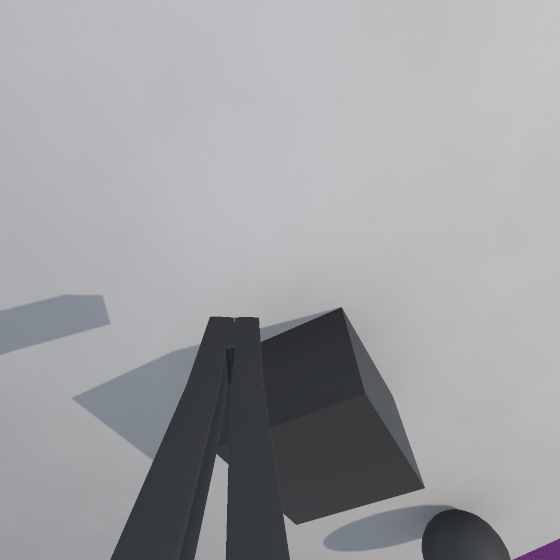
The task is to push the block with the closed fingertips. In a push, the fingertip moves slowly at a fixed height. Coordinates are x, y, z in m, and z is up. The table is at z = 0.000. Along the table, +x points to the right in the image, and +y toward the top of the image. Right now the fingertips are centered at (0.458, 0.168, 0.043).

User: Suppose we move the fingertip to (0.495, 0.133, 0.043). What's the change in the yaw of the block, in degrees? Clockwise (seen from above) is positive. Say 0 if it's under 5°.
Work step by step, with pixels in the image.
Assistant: The push goes from (235, 335) to (338, 403).
In the image, it goes mostly right.
The center of mass is at (318, 418). Projected to the push's height, it's at (322, 453).
The push's line passes above the center of mass.
Pushing right, above the center of mass, turns it clockwise.
Answer: 18

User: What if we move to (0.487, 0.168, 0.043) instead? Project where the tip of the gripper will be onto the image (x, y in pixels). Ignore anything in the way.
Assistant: (323, 334)

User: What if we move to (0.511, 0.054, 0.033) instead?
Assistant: (352, 487)
